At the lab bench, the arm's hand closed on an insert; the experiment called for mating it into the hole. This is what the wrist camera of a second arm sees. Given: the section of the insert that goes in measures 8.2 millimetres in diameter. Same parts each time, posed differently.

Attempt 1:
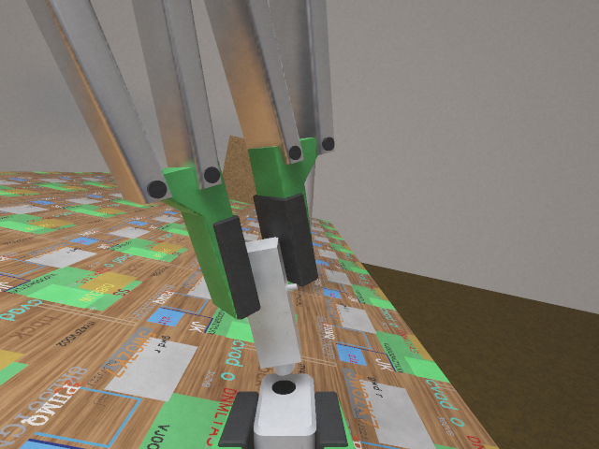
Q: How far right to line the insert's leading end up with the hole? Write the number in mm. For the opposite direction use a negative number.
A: 0

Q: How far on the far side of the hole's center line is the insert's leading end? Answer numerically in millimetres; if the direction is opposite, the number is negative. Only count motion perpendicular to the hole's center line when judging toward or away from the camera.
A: 1

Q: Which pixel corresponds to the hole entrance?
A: [283, 387]

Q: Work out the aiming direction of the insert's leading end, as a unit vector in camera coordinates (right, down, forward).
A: [0.18, 0.94, 0.29]

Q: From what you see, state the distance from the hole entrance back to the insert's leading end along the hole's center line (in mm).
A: 7

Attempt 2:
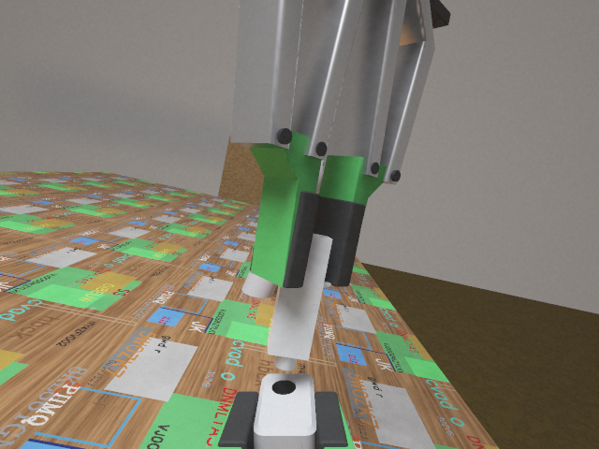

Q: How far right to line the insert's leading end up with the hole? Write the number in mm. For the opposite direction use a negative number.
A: 0

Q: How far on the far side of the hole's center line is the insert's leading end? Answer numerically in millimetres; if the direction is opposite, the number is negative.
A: 0

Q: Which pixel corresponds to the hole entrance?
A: [283, 387]

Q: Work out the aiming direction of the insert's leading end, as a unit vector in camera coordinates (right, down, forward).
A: [-0.19, 0.98, 0.06]

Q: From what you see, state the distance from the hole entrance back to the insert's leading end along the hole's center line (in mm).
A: 9

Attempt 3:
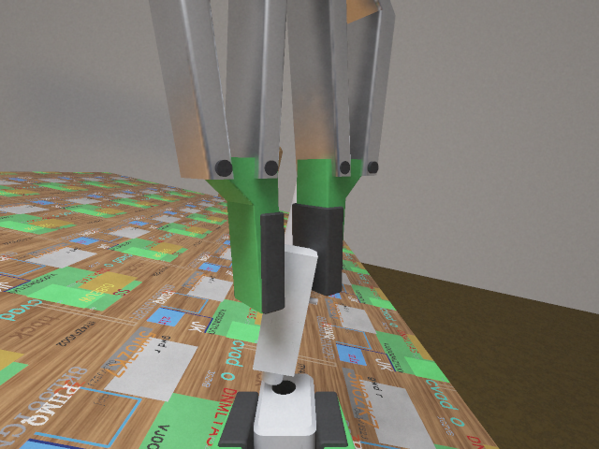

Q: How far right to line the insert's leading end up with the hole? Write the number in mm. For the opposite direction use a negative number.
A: 5

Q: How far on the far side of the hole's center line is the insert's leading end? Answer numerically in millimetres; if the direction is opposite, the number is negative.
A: -1

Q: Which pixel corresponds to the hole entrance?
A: [283, 387]

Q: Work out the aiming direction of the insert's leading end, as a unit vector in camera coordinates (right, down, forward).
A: [-0.18, 0.97, 0.16]

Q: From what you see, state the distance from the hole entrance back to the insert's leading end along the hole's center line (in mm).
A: 4
